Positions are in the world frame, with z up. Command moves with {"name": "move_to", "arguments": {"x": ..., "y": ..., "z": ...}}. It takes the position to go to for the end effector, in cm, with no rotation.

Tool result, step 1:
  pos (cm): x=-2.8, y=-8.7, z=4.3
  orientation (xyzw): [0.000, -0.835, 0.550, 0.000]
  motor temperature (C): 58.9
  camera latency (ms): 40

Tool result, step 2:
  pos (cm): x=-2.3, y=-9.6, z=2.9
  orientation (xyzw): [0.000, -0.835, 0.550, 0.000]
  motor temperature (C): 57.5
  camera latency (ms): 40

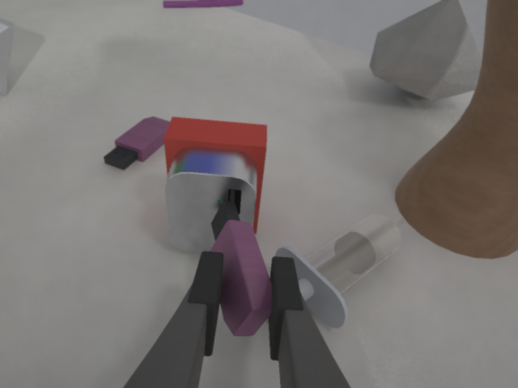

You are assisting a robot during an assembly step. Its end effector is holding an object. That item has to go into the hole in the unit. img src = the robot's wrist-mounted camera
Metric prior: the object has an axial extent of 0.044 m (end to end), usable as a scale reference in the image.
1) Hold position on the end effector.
{"name": "move_to", "arguments": {"x": -2.3, "y": -9.6, "z": 2.9}}
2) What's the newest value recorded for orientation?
[0.000, -0.835, 0.550, 0.000]
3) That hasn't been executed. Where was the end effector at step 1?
x=-2.8, y=-8.7, z=4.3
